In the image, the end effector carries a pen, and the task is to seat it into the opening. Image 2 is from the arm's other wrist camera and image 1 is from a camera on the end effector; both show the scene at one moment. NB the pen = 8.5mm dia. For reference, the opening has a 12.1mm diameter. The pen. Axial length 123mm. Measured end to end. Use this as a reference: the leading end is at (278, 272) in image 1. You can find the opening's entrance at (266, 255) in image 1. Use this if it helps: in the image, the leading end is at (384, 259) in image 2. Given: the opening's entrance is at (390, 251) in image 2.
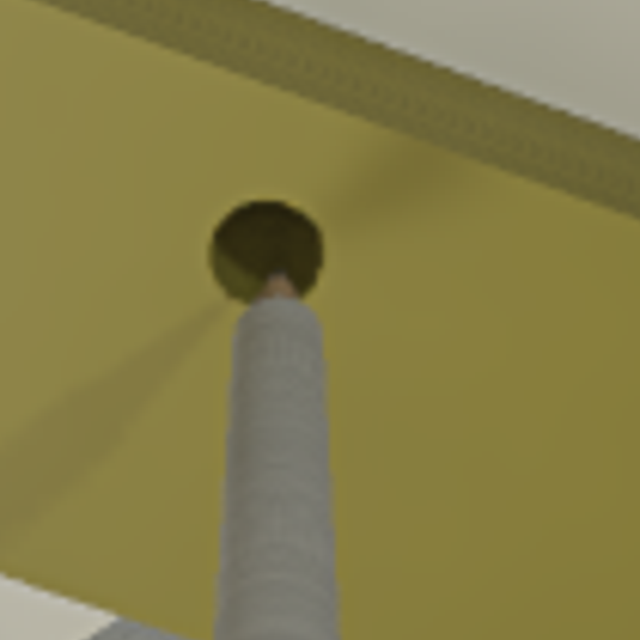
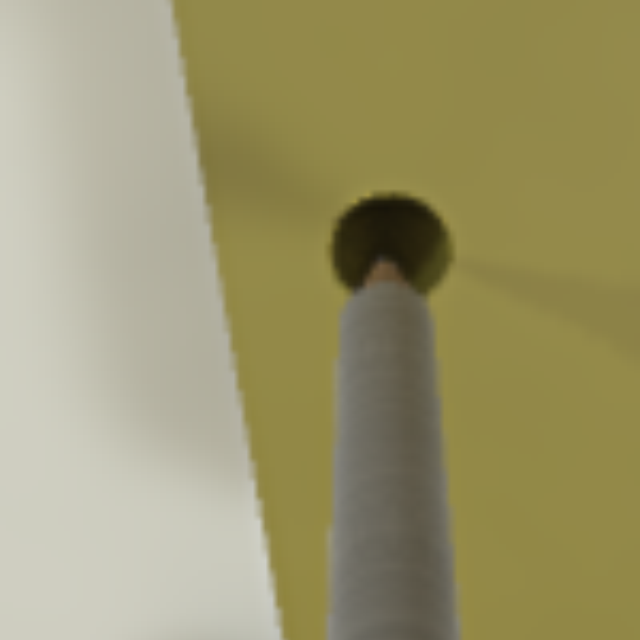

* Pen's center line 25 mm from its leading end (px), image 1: (277, 377)
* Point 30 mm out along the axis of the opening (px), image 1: (264, 377)
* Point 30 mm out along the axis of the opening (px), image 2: (393, 378)
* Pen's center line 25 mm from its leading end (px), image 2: (387, 365)
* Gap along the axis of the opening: 4.9 mm
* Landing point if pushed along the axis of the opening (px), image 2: (384, 241)
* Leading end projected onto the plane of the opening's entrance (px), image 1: (278, 255)
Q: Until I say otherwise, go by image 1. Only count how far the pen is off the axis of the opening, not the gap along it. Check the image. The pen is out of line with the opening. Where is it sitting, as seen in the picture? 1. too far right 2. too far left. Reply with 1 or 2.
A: 1
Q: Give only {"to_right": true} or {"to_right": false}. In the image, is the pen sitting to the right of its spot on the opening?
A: {"to_right": true}
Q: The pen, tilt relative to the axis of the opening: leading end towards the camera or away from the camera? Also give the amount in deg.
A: 0 deg
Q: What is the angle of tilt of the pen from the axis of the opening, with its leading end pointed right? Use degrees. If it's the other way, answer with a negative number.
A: 0
